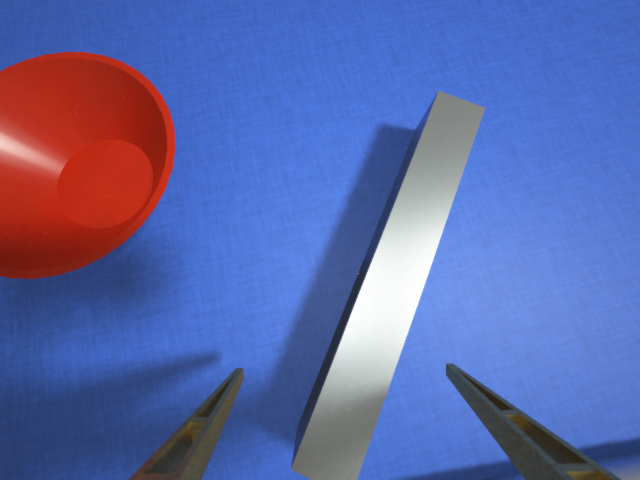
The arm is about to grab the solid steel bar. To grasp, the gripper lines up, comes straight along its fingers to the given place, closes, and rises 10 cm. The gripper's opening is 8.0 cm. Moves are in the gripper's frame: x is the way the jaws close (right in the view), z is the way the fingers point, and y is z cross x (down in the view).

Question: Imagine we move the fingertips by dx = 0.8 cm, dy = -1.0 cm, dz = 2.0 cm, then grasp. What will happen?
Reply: It swings in the fingers, since they grip too far from its center of mass.

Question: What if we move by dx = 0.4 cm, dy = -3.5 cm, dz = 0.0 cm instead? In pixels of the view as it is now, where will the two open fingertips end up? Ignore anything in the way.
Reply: (250, 286) and (457, 282)

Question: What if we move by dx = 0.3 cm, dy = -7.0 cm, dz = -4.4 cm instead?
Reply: (187, 172) and (565, 167)
